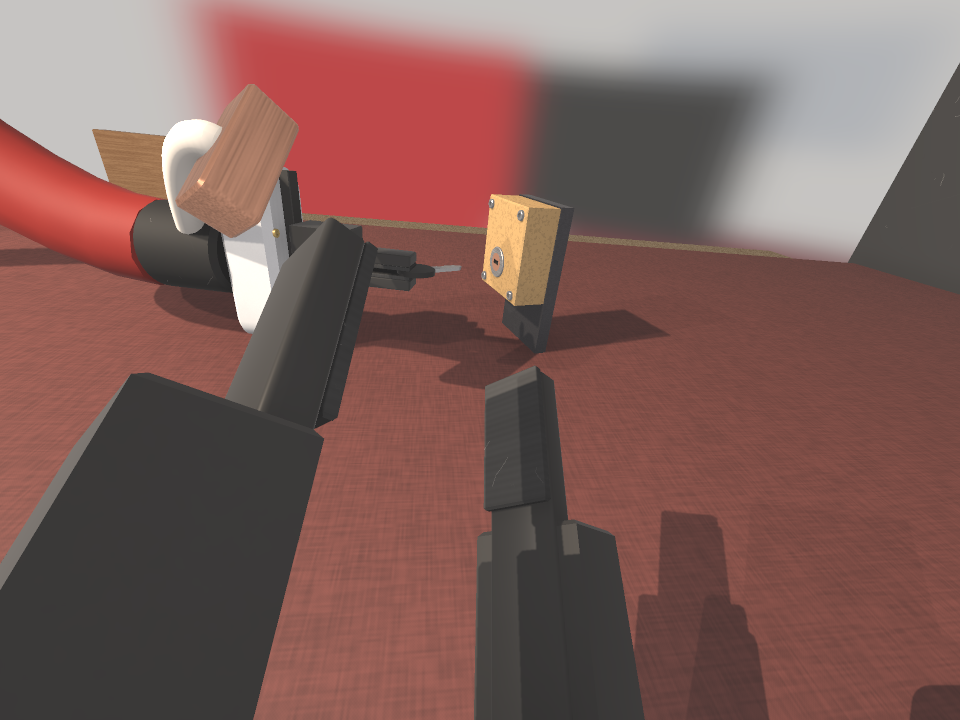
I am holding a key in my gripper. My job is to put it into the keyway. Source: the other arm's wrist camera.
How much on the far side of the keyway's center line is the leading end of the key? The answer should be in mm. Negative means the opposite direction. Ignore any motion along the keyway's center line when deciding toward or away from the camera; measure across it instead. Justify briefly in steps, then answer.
Tip at (460, 267), keyway at (495, 261)
Gap along the axis ≈ 30.3 mm
Pushed straight in, it lands at (501, 266)
Its miss has a component of 5.4 px towards the camera
Scale that way ≈ 0.63 px/mm
Offset = 5.4 / 0.63 = 8.6 mm
So: -8.6
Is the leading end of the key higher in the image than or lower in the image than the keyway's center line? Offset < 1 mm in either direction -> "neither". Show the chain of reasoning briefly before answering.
Tip at (460, 267), keyway at (495, 261)
Gap along the axis ≈ 30.3 mm
Pushed straight in, it lands at (501, 266)
Its miss has a component of 4.7 px down in the image
Scale that way ≈ 1.47 px/mm
Offset = 4.7 / 1.47 = 3.2 mm
So: lower
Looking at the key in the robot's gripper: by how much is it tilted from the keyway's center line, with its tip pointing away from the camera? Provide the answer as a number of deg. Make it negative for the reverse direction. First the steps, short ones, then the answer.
If it were straight, the key would be seen about 69° from end-on
It's seen about 57° from end-on
Its back end leans 69 - 57 = 12° towards the camera, so its tip points away from the camera
So: 12
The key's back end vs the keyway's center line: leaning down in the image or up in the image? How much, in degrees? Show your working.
Tip at (460, 267)
30 mm back along its center line: (420, 270)
If it were straight, that would be at (416, 268)
The difference has a component of 2.3 px down in the image
At about 1.64 px/mm, that's 2.3 / 1.64 = 1.4 mm
Its back end leans asin(1.4 / 30) = 3° that way, so its tip points up in the image
So: 3° down
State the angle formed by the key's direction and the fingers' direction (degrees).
41
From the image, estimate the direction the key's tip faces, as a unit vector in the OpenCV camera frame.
[0.81, -0.20, 0.56]
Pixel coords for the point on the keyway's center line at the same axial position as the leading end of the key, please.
(455, 262)
